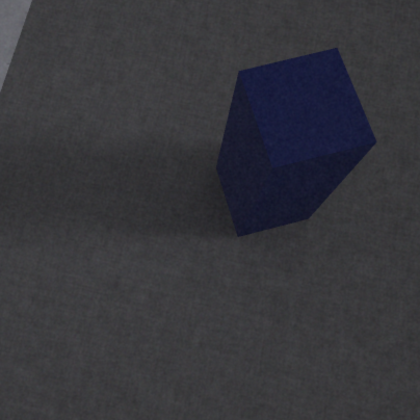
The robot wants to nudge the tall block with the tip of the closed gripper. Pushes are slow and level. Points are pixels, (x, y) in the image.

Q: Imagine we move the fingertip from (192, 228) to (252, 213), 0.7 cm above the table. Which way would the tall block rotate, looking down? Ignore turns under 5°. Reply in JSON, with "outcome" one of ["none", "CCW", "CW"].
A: {"outcome": "CCW"}

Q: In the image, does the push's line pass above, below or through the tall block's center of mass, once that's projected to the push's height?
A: Below it
